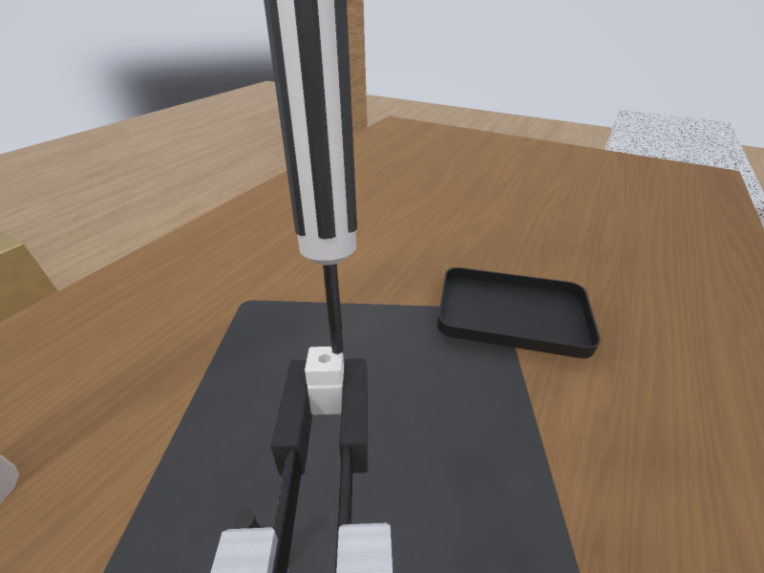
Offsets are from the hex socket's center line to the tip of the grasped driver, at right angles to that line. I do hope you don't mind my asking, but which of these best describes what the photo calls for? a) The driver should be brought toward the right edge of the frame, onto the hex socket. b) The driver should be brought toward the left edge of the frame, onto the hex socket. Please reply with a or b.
b
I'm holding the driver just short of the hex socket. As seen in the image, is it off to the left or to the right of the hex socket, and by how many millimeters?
To the right, 5.0 mm
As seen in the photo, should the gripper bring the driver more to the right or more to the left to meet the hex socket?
It should bring it more to the left.
